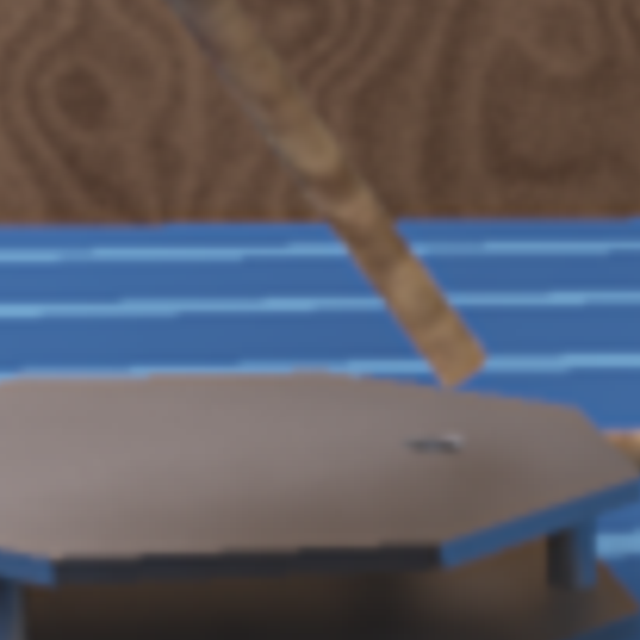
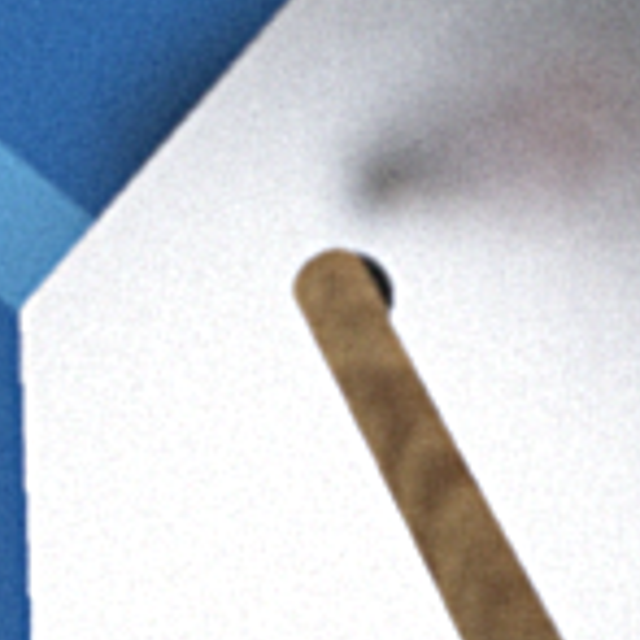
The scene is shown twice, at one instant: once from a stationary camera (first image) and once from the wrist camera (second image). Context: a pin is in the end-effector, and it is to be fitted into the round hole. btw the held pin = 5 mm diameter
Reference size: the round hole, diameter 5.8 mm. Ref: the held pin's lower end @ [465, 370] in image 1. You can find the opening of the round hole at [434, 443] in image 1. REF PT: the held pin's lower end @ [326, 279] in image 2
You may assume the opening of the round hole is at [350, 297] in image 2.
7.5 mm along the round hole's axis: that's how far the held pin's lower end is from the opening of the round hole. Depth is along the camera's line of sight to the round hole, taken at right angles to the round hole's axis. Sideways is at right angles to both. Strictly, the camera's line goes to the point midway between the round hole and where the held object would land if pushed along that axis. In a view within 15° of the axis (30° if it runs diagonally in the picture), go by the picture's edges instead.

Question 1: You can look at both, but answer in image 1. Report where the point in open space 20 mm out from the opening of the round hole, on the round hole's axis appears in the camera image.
[430, 234]
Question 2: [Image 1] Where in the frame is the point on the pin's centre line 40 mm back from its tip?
[209, 11]
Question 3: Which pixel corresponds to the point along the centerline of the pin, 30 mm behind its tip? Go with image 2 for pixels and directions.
[497, 612]
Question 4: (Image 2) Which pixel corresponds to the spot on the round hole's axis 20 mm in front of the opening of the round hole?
[300, 404]
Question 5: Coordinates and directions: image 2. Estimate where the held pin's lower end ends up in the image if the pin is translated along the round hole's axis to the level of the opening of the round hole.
[343, 246]
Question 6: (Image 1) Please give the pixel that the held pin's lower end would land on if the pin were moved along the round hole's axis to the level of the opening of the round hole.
[466, 447]
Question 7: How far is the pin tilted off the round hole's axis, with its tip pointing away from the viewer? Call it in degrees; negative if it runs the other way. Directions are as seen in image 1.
9
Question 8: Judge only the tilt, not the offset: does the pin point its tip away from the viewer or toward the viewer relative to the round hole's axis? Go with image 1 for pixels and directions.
Away
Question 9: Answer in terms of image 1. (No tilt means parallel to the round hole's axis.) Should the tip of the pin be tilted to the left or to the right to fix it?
The tip should be tilted to the left.
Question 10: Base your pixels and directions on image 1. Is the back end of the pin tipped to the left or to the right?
left
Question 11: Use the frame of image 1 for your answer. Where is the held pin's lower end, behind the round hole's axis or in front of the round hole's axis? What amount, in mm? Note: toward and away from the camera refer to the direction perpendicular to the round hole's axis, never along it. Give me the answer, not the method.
In front, 2 mm
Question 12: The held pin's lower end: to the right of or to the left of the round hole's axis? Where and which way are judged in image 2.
Left
